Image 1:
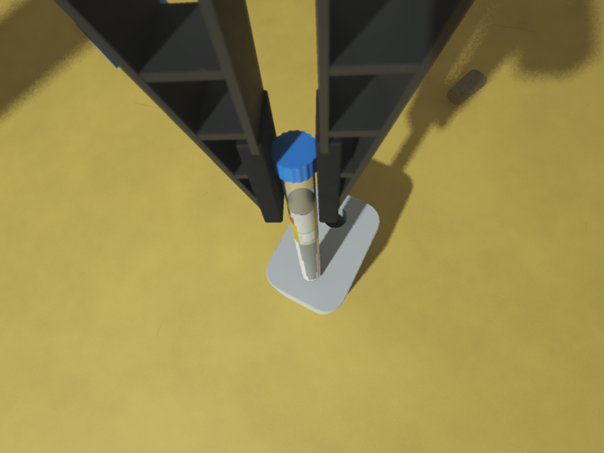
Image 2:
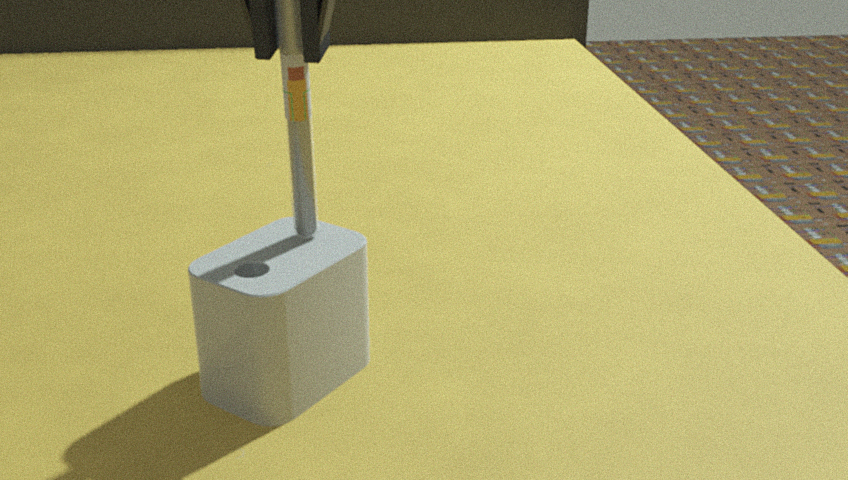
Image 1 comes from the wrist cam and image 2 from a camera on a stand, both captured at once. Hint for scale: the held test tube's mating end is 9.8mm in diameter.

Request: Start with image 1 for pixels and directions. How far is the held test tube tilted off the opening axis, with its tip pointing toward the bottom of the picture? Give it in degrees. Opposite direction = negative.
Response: 9
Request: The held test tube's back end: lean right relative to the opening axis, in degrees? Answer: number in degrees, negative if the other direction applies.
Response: -2
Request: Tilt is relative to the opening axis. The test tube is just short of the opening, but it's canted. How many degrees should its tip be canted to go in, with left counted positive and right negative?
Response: +2°
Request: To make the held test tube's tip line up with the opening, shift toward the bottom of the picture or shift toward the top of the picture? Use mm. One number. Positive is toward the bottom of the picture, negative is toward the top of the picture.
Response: -31.6
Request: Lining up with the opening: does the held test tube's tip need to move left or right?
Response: Right
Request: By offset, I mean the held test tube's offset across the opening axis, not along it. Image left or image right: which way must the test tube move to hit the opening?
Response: Image right
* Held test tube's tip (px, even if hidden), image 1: (311, 273)
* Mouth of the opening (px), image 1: (335, 216)
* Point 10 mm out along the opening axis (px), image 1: (336, 210)
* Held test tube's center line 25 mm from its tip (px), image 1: (309, 256)
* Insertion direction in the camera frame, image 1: [0.04, 0.28, 0.96]
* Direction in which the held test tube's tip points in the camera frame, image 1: [0.07, 0.43, 0.90]
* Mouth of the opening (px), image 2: (251, 269)
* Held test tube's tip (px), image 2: (306, 232)
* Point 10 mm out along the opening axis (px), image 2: (249, 245)
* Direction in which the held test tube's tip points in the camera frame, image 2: [-0.01, 0.83, 0.56]
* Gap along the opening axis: 1.8 mm
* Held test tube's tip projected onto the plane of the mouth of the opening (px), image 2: (306, 236)
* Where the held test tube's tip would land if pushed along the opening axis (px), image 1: (311, 273)
